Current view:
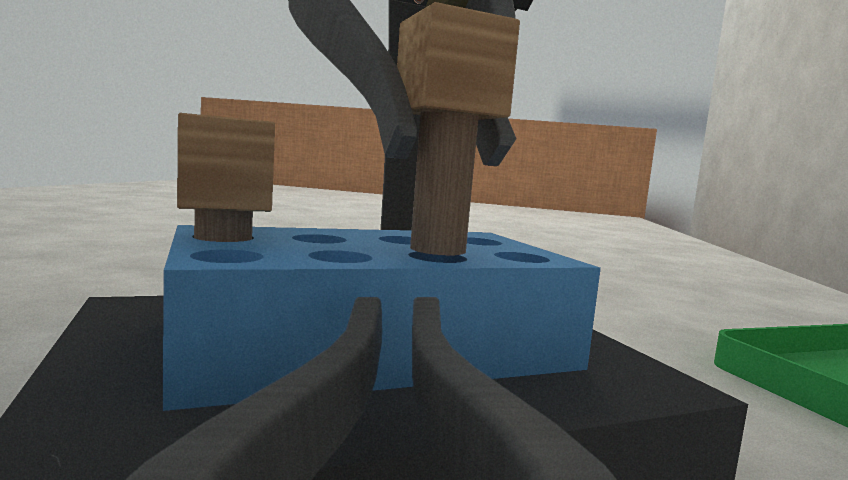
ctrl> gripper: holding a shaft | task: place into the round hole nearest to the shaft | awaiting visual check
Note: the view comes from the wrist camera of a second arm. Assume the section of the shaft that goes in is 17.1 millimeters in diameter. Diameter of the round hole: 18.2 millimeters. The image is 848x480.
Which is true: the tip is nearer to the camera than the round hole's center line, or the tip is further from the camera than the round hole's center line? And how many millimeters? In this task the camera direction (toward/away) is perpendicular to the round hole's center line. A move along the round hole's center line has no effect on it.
0.2 mm nearer
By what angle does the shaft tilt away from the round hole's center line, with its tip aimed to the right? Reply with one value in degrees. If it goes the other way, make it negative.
0
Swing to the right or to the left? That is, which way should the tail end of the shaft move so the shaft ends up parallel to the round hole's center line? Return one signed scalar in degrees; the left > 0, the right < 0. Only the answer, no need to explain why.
0
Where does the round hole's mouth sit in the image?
[437, 256]
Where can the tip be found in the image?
[438, 249]
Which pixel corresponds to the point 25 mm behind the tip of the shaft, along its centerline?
[445, 167]
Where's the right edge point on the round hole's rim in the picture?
[467, 259]
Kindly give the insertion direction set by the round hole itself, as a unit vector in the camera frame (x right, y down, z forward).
[-0.08, 0.99, 0.15]
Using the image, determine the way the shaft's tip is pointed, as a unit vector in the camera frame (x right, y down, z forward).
[-0.08, 0.99, 0.15]
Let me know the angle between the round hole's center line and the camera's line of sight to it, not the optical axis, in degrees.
80
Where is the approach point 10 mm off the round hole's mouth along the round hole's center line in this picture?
[440, 224]
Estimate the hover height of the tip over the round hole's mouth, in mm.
2.2
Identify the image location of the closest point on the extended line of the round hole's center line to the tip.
[438, 249]
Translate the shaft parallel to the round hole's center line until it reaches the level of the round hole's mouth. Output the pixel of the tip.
[437, 256]
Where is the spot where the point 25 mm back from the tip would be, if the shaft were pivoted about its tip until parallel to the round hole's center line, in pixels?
[444, 167]
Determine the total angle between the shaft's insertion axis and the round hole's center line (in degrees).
0
